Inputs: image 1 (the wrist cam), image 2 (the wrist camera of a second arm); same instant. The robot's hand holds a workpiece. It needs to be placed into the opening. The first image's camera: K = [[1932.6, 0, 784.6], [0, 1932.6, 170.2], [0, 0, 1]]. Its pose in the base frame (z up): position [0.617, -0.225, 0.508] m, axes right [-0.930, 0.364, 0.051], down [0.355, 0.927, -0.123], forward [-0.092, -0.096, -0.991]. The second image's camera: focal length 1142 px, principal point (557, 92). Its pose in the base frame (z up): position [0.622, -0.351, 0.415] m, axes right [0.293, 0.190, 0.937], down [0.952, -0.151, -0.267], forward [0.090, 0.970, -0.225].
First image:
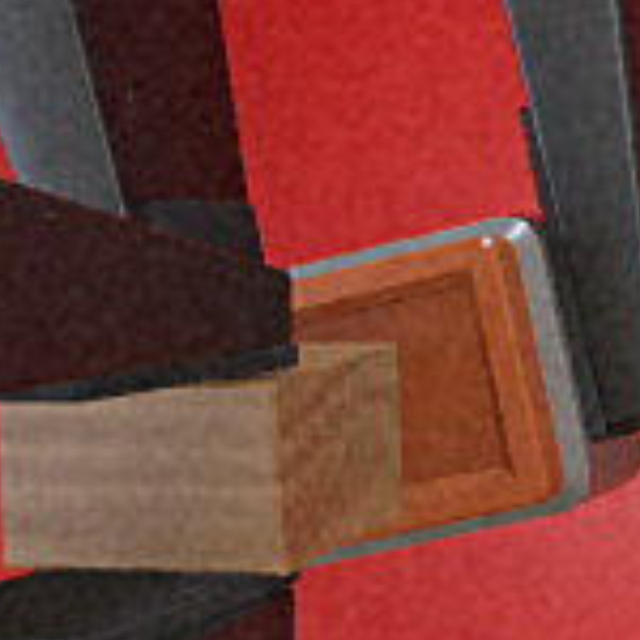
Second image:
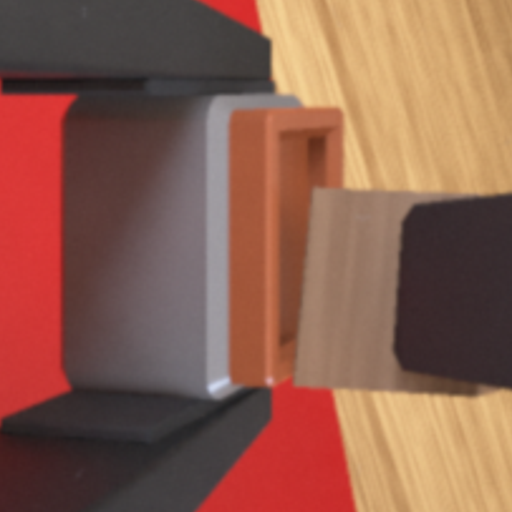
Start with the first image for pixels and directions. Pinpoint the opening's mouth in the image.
(346, 406)
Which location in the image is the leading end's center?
(275, 426)
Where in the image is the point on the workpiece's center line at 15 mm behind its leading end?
(174, 463)
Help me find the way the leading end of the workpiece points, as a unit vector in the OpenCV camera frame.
[0.21, -0.04, 0.98]
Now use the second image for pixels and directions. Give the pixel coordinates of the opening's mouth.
(311, 237)
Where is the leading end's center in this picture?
(320, 287)
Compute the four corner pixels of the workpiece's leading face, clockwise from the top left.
(310, 187), (346, 201), (329, 381), (290, 385)
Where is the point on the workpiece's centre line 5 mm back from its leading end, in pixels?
(363, 289)
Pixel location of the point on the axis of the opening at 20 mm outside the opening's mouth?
(484, 241)
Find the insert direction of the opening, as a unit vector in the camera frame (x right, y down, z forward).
[-0.98, 0.00, 0.19]
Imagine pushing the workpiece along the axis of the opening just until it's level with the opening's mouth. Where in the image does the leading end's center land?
(312, 287)
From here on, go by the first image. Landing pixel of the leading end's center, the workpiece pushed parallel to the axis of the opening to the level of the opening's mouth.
(281, 425)
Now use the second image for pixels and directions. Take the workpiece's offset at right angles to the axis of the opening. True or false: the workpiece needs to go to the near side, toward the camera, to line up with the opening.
True
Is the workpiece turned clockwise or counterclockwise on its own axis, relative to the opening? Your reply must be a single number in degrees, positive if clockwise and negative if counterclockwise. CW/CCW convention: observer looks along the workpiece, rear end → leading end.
12
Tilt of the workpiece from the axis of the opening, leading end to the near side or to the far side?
near side
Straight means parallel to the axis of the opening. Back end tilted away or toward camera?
away
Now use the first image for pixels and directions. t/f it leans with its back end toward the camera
false
